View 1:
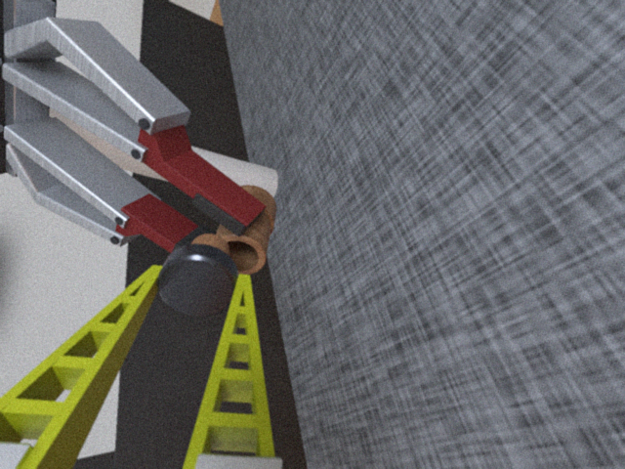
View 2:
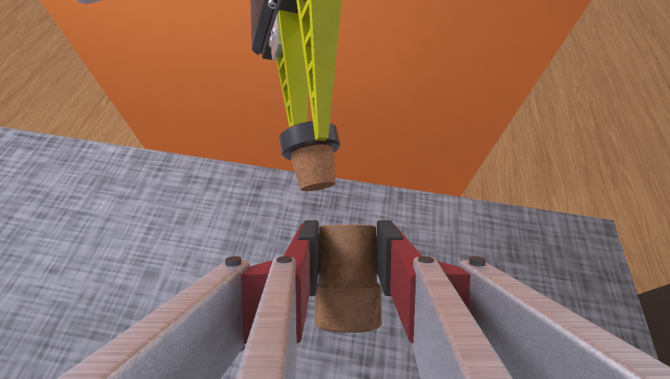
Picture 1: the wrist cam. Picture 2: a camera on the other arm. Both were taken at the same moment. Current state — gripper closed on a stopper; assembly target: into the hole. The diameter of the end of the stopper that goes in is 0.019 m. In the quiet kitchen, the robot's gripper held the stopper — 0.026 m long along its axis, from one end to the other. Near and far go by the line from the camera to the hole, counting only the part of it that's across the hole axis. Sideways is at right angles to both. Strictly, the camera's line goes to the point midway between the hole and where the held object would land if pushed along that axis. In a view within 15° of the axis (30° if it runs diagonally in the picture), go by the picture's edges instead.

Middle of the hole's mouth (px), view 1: (238, 256)
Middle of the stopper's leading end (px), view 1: (210, 250)
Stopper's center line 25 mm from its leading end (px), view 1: (196, 288)
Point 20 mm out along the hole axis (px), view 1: (229, 287)
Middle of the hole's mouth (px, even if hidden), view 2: (347, 226)
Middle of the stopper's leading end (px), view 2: (318, 186)
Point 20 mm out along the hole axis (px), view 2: (347, 185)
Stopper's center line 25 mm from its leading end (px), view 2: (308, 133)
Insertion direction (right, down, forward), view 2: [0.00, 0.98, -0.19]
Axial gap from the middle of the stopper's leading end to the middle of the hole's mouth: 16.4 mm
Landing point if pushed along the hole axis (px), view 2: (317, 224)
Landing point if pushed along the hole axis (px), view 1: (219, 226)
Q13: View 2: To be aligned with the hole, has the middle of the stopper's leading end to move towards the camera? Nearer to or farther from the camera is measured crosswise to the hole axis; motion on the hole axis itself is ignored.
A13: No
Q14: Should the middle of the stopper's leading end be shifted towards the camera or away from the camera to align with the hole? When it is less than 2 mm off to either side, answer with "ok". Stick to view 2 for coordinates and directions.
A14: Away
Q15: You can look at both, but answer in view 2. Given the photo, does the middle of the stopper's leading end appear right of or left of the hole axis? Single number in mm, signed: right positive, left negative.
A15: -13.4
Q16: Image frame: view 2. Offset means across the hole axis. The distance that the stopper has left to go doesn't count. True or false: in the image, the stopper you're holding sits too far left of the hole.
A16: True
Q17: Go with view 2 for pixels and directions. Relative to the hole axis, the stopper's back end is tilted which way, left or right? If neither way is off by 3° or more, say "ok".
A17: Left
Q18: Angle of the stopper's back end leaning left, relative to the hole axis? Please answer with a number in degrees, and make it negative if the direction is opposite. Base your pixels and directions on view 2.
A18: 11
